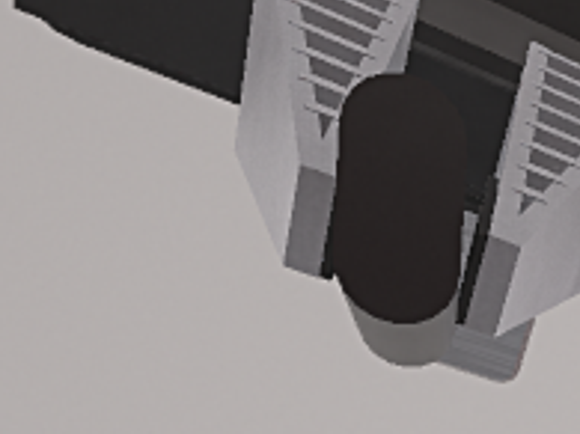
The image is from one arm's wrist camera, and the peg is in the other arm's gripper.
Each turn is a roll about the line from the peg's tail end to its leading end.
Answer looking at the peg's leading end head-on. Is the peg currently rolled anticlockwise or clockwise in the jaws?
anticlockwise
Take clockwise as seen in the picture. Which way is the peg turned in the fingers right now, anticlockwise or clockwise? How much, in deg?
anticlockwise, 11°
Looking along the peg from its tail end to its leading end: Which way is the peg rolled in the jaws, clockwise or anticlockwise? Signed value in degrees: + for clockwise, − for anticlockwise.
11
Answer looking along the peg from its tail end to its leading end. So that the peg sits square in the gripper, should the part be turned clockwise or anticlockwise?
anticlockwise
